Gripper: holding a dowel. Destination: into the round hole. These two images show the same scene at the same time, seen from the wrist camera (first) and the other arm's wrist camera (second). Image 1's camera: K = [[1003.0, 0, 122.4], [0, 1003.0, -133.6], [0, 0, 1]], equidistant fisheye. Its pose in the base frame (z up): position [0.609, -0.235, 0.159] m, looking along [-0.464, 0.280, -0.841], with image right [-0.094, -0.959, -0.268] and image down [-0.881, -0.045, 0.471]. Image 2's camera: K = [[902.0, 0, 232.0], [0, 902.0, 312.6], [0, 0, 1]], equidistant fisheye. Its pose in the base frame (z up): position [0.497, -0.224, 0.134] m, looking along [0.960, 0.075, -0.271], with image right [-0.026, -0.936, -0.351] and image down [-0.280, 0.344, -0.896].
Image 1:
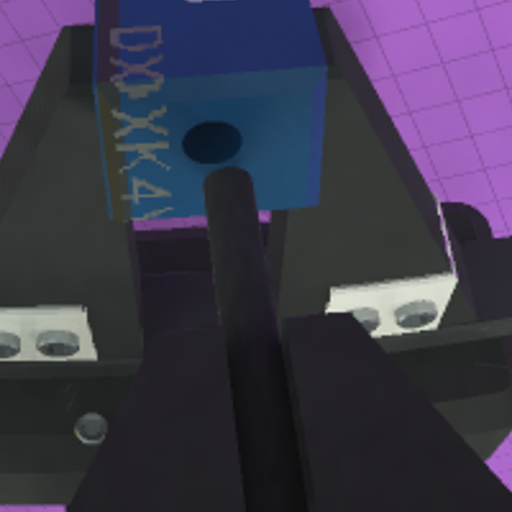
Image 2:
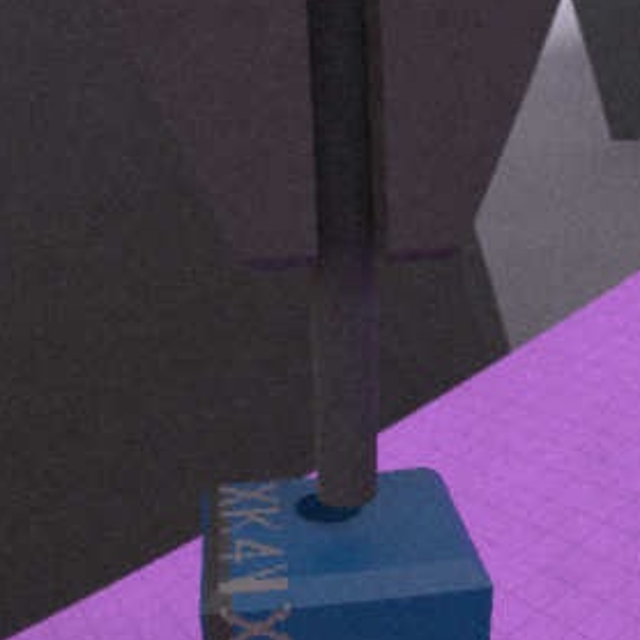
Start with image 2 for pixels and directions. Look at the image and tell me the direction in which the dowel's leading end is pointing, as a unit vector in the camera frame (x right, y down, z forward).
[0.06, 0.96, 0.27]
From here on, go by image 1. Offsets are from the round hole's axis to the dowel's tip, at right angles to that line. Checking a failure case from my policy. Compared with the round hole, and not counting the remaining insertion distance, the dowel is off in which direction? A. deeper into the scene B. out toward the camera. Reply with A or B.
A
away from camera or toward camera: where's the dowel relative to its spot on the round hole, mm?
away from camera, 3 mm
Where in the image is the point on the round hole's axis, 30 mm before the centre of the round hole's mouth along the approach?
(246, 477)
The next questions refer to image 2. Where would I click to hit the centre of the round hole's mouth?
(329, 506)
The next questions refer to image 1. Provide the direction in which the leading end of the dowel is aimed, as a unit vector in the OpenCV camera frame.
[-0.03, -0.46, 0.89]
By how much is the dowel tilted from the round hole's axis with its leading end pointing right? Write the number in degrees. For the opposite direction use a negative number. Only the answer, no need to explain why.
-1
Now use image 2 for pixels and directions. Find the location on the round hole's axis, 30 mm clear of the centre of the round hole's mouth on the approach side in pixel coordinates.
(303, 66)
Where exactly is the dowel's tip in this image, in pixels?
(347, 493)
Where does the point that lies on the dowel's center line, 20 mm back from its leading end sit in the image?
(339, 194)
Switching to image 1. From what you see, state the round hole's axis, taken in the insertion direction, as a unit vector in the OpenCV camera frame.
[-0.01, -0.47, 0.89]
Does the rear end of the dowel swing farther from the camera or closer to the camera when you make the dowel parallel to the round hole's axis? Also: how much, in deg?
0 degrees
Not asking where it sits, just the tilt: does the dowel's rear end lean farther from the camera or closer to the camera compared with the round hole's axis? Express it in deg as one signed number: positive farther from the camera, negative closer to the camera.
0
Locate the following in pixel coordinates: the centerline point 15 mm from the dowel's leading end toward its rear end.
(249, 333)
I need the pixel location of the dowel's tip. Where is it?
(227, 184)
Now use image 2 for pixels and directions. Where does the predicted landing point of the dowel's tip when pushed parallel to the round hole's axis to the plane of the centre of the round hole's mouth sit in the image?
(348, 523)
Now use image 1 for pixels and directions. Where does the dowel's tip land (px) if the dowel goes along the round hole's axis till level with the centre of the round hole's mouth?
(225, 164)
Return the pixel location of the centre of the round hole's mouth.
(212, 143)
